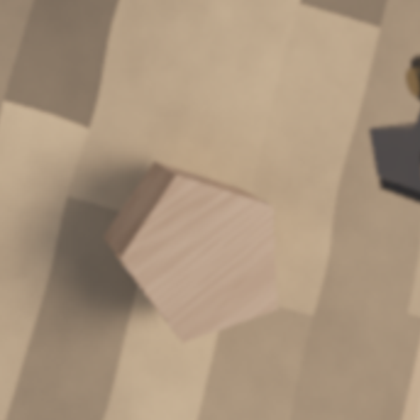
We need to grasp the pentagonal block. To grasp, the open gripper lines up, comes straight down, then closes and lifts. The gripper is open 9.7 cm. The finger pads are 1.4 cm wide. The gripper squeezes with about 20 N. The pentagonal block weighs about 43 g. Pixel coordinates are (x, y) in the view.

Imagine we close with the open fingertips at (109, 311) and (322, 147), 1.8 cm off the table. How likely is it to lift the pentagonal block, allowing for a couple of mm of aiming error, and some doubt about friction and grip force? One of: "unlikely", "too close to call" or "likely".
likely
